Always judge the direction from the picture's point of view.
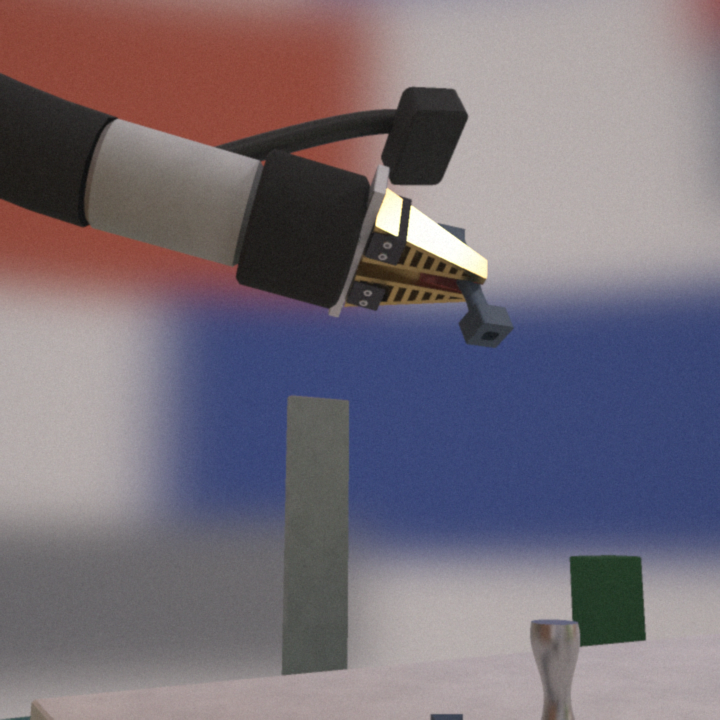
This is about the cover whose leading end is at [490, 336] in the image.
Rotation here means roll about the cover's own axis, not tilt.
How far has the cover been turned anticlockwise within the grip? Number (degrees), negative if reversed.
-12
